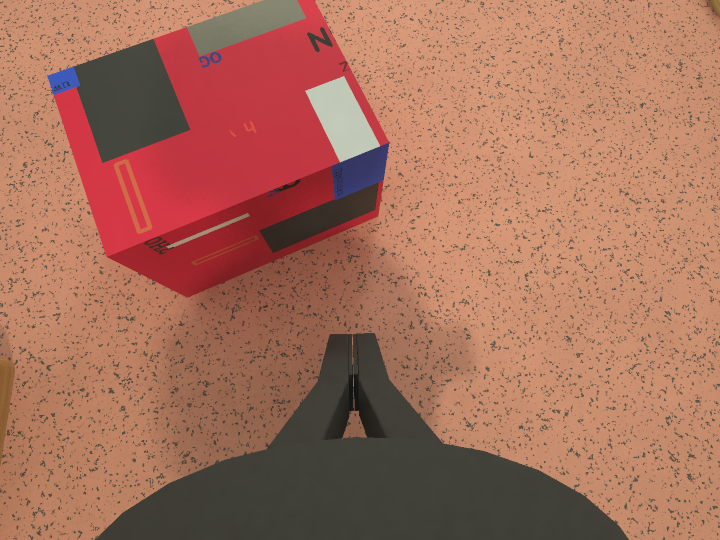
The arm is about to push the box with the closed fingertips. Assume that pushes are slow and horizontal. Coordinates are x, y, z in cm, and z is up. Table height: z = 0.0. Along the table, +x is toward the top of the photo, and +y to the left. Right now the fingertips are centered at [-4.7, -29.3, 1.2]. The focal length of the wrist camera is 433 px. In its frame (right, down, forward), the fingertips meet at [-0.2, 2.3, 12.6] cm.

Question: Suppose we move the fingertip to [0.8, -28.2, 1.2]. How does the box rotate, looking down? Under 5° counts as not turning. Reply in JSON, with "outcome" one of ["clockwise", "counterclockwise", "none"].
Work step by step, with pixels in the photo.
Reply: The push goes from [352, 350] to [317, 176].
In the photo, it goes mostly up.
The center of mass is at [240, 158]. Projected to the push's height, it's at [250, 176].
The push's line passes right of the center of mass.
Pushing up, right of the center of mass, turns it counterclockwise.
Answer: {"outcome": "counterclockwise"}
